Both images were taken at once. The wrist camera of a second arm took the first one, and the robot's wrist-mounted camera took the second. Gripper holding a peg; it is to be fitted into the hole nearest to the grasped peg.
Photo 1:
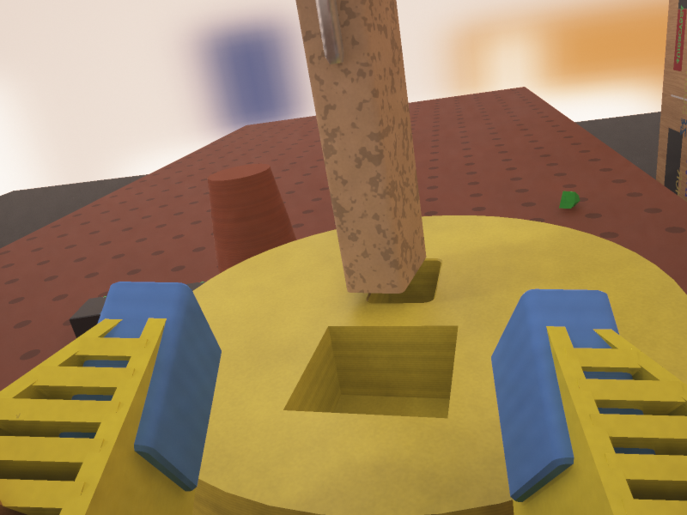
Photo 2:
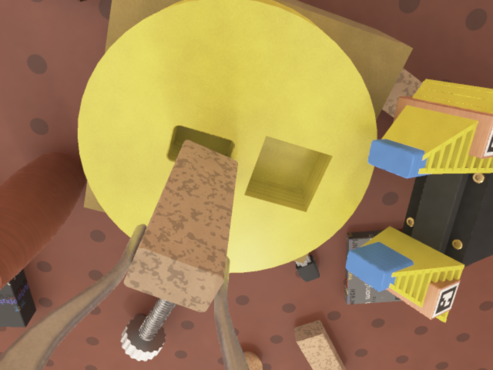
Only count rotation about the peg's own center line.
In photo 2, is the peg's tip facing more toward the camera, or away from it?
Away

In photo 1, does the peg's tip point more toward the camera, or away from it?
Away

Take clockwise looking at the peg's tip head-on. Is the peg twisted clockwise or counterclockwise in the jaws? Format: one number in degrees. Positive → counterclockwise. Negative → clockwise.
0.3
